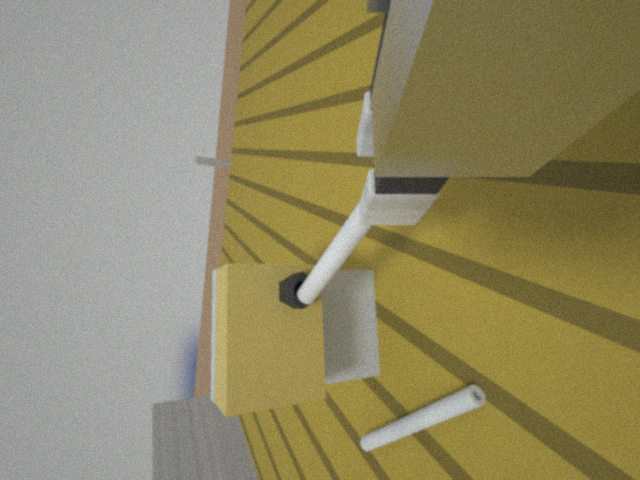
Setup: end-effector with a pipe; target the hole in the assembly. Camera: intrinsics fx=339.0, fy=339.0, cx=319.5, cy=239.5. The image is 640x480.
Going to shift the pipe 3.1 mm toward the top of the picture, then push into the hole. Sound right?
No. Tilt the pipe's back end 28° toward the bottom of the picture and 4° nearer to the camera, pivoting on its tip. Then make that move, and push it straight in.
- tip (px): (306, 295)
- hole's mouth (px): (303, 290)
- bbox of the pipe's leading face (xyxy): [297, 287, 314, 303]
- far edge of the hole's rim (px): (311, 289)
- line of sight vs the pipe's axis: 39°
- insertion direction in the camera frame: [-0.46, 0.18, 0.87]
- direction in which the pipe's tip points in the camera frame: [-0.40, 0.62, 0.67]
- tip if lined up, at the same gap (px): (304, 289)
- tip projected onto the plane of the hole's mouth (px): (304, 295)
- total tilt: 29°
